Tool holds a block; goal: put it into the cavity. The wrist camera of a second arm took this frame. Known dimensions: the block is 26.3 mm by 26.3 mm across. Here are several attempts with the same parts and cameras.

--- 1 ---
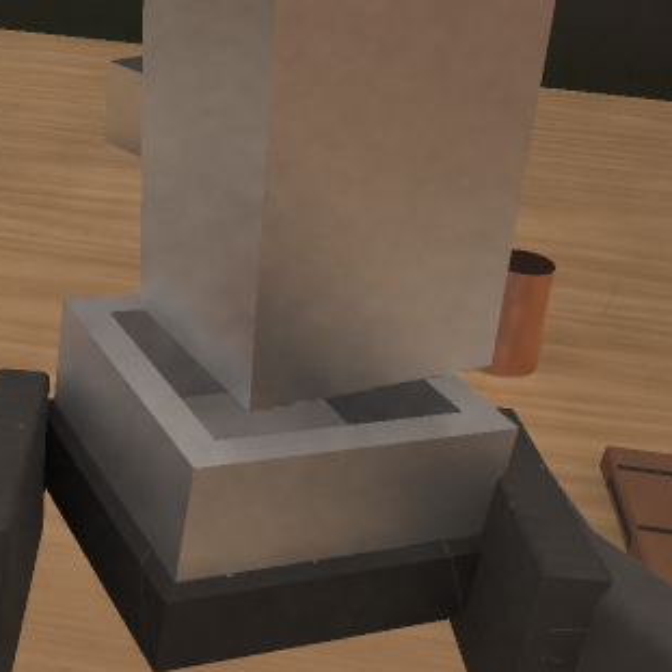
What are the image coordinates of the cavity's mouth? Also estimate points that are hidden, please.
(277, 359)

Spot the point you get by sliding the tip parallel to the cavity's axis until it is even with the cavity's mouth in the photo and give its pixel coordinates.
(299, 367)

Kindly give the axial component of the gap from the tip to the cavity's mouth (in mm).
3.4 mm

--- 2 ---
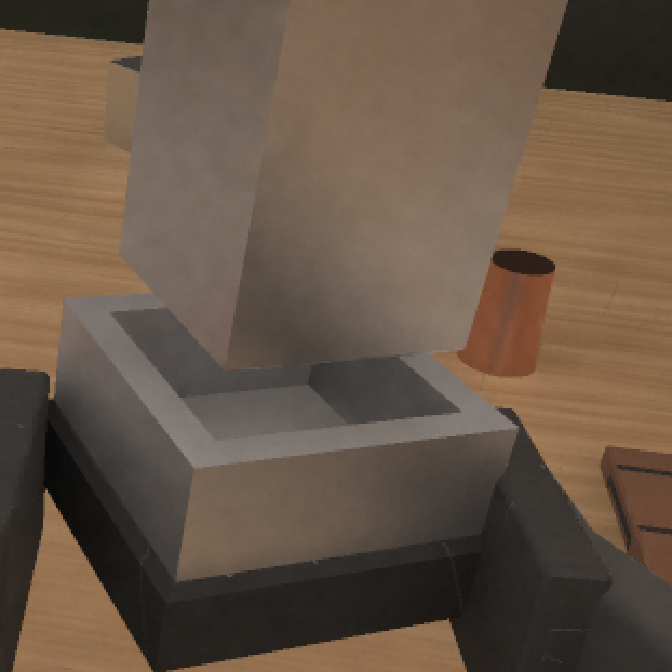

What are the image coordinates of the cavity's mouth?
(277, 359)

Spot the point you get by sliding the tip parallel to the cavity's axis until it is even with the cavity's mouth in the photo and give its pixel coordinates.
(272, 360)

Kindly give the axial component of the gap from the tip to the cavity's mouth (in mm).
6.6 mm

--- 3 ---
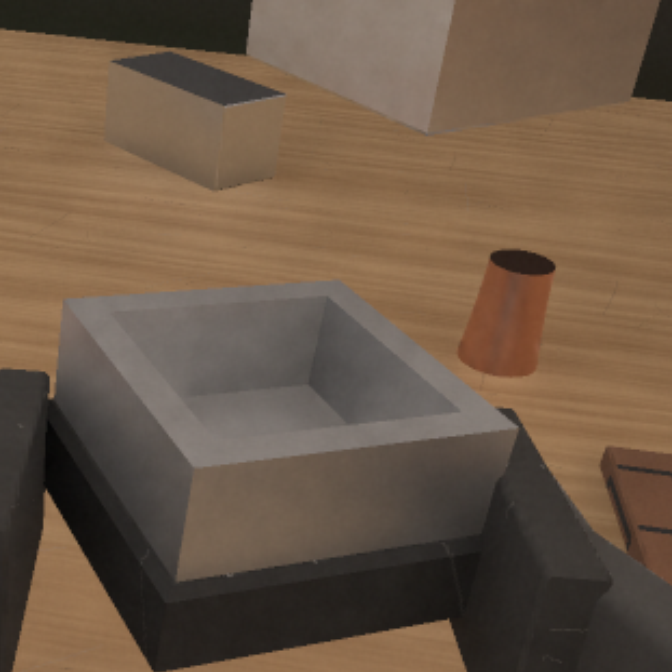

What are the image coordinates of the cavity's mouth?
(277, 359)

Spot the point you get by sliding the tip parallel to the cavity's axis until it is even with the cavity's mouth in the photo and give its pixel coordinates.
(369, 337)

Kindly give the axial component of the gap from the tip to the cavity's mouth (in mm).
28.1 mm

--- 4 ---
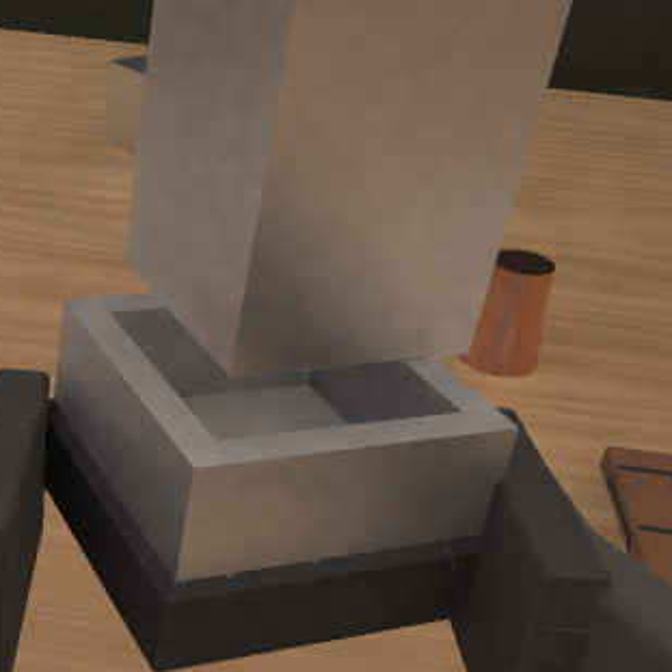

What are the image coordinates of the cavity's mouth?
(277, 359)

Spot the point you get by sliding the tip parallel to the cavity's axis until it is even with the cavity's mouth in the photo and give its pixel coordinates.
(277, 359)

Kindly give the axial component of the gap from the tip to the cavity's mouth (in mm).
5.9 mm
